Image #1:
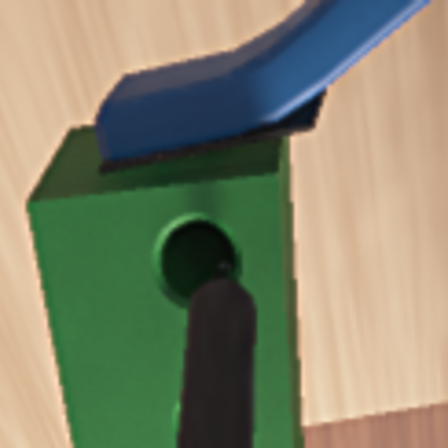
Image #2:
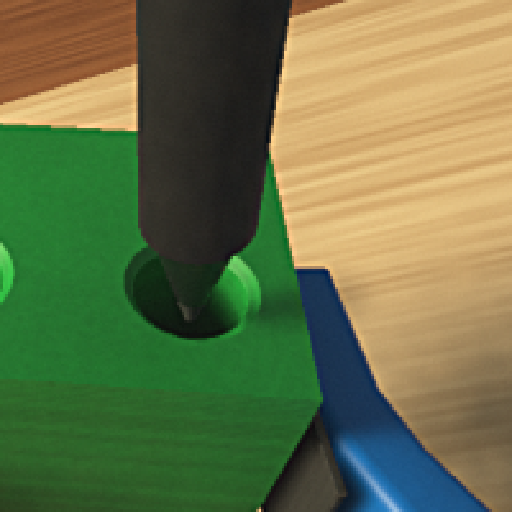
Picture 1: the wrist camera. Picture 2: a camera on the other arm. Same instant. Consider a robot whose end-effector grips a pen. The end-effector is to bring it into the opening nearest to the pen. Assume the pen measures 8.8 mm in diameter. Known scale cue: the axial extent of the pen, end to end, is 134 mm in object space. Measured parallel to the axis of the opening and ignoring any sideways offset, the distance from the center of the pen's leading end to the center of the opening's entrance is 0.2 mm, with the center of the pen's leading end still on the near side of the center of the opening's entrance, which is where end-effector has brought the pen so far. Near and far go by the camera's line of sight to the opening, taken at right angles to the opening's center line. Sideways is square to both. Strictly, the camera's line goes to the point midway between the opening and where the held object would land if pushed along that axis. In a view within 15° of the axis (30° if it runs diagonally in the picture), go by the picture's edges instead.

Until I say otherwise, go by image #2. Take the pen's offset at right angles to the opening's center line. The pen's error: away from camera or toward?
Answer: Toward the camera.

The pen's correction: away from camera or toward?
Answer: Away from the camera.

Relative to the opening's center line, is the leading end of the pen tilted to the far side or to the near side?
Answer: far side

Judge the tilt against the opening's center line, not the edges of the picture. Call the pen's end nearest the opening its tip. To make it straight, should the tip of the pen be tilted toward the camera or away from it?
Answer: The tip should be tilted 4° toward the camera.

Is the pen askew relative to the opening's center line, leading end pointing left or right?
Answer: right

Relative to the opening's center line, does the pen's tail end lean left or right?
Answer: left
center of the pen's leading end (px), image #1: (225, 265)
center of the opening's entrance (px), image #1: (197, 263)
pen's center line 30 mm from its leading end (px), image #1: (217, 392)
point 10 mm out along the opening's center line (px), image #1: (190, 291)
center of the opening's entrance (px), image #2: (191, 287)
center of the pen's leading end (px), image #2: (190, 317)
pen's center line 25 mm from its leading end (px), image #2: (206, 84)
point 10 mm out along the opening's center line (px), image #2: (215, 207)
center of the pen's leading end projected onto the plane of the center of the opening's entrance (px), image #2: (190, 318)
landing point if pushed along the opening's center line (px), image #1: (225, 264)

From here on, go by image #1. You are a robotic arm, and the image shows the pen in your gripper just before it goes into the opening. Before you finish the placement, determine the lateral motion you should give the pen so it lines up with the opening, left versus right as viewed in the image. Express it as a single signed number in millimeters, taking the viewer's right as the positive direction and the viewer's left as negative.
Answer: -3.6 mm

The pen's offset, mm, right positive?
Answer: 3.6 mm
